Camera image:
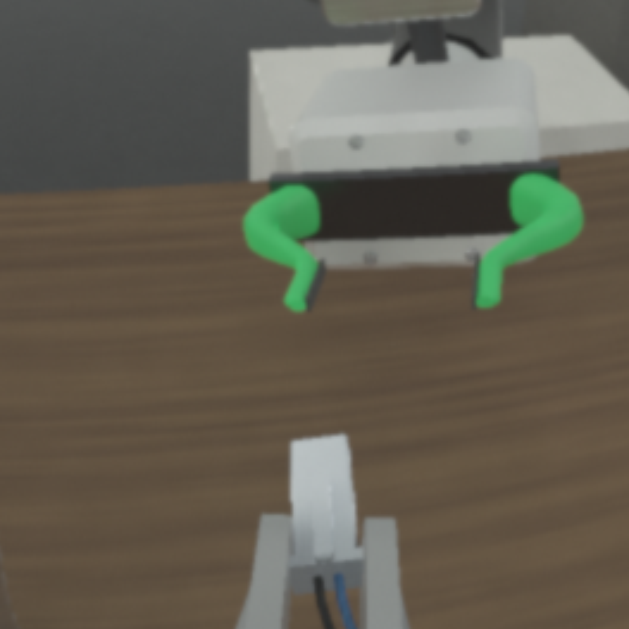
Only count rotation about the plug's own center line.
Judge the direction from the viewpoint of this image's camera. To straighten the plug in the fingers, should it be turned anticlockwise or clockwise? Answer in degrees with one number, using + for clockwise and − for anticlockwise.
9
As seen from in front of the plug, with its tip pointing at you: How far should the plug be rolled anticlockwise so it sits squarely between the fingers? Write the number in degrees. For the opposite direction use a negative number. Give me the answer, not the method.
9
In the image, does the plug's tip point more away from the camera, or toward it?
Away
